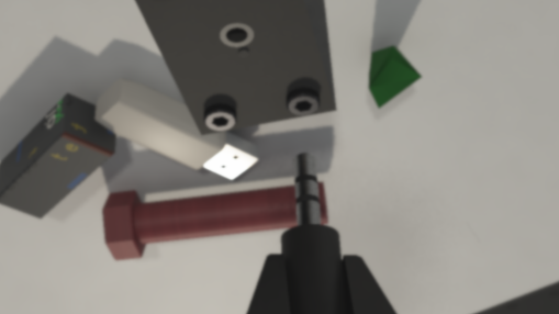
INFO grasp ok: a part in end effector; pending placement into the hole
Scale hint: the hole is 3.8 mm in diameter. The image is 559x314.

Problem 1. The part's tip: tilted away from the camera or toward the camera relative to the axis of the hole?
Toward
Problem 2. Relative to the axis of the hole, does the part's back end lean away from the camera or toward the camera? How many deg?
5° away
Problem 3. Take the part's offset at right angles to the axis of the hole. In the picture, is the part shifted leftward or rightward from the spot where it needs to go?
It's shifted rightward.
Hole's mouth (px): [236, 35]
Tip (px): [304, 156]
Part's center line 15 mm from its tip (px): [310, 243]
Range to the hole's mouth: 16.6 cm
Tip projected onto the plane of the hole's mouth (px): [294, 29]
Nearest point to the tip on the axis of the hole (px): [240, 161]
